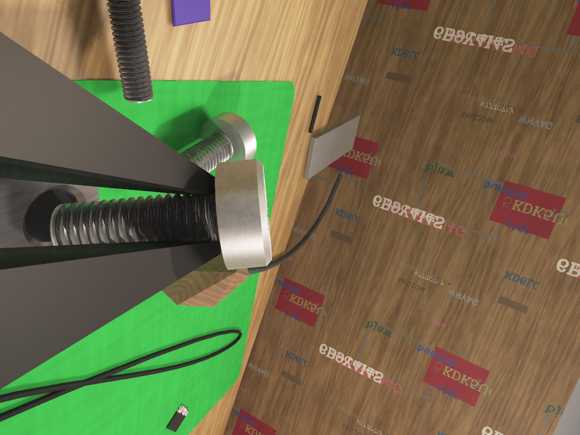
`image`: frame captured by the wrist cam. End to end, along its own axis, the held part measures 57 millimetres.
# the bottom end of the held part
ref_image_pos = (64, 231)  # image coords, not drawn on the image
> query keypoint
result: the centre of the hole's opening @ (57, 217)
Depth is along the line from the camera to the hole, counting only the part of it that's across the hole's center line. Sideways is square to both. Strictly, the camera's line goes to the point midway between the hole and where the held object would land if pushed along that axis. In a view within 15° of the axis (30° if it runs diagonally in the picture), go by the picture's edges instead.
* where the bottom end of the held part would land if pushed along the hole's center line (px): (50, 224)

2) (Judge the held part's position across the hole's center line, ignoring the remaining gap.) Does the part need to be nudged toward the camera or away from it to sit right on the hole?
Away from it

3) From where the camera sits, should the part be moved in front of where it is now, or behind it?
behind
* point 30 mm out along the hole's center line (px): (133, 256)

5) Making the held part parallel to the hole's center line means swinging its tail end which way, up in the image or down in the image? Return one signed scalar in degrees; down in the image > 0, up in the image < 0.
32
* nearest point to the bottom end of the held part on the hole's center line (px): (70, 224)
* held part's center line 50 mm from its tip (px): (242, 214)
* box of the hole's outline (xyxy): [29, 190, 82, 244]
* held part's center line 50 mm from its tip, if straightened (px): (206, 306)

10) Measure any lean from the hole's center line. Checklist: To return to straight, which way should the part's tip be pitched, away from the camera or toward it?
The tip should be pitched 14° away from the camera.

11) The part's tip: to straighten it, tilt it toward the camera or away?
Away, by 14°.
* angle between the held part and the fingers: 112°
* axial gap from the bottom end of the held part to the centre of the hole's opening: 5.7 mm
